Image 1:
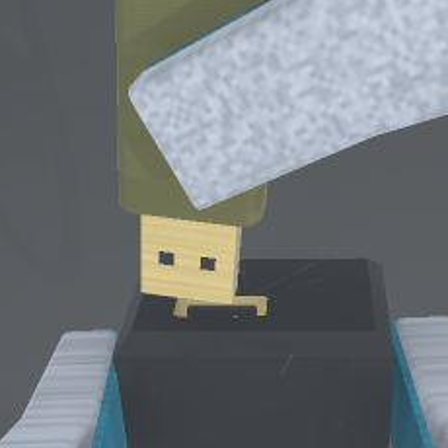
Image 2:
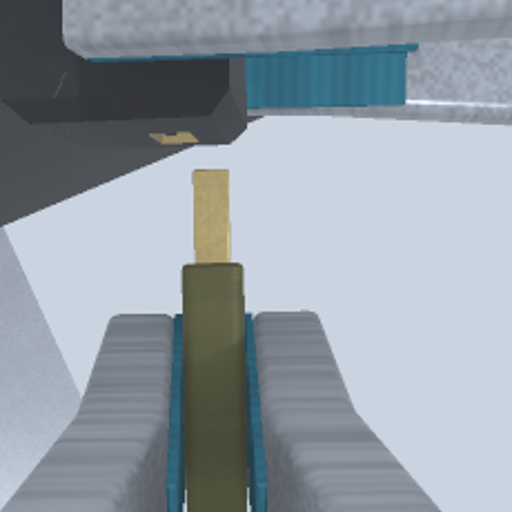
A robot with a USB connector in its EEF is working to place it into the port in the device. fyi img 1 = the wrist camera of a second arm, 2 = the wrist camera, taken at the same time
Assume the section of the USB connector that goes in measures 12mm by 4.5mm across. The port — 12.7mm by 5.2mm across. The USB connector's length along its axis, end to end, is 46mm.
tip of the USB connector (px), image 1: (189, 291)
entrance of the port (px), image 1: (220, 306)
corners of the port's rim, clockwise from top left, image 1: (177, 296), (267, 296), (265, 316), (172, 316)
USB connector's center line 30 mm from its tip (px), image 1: (198, 60)
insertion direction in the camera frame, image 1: [0.06, 0.84, 0.55]
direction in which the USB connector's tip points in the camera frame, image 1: [-0.05, 0.83, 0.56]
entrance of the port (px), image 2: (174, 138)
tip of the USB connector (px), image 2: (210, 177)
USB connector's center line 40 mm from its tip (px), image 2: (216, 484)
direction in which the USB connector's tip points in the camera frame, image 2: [-0.02, -1.00, 0.04]
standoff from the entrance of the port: 5 mm
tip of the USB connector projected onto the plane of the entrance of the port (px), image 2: (209, 139)
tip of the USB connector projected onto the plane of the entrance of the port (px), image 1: (192, 322)

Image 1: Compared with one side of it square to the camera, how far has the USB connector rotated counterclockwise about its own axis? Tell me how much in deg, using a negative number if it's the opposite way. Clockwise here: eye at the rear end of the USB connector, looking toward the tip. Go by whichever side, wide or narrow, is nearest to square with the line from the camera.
-11

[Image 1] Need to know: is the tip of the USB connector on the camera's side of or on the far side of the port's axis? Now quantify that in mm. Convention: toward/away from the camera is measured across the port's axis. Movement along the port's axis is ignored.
camera's side, 4 mm

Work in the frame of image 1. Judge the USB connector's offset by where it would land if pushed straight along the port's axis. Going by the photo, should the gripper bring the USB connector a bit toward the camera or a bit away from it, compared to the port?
A bit away from the camera, 4 mm.

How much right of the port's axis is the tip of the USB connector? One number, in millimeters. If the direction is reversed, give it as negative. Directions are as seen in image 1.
-4

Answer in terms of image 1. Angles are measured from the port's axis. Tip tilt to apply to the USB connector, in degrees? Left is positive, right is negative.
-6°

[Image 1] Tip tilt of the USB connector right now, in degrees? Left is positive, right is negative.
+6°
